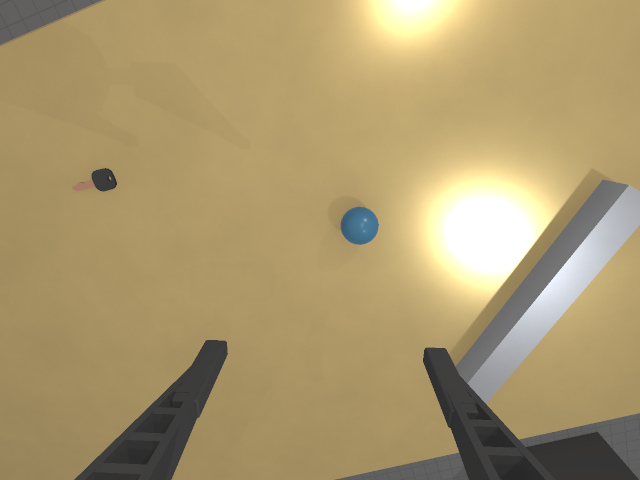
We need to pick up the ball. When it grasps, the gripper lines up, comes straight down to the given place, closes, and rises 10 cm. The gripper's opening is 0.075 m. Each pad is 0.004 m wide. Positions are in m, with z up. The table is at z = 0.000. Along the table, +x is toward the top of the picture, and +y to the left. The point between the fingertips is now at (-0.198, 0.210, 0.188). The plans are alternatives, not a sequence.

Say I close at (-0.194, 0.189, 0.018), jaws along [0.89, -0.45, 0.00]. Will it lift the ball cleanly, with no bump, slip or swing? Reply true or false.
true

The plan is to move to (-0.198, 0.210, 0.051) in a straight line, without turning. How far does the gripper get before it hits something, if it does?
All the way

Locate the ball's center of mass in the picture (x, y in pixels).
(359, 225)

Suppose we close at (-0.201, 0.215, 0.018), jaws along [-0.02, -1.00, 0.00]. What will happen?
A finger hits the ball on the way in.

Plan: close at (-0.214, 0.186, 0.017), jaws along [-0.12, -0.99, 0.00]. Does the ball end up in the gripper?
No

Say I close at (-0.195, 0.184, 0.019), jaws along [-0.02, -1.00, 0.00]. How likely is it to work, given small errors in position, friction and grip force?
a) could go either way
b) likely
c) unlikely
b
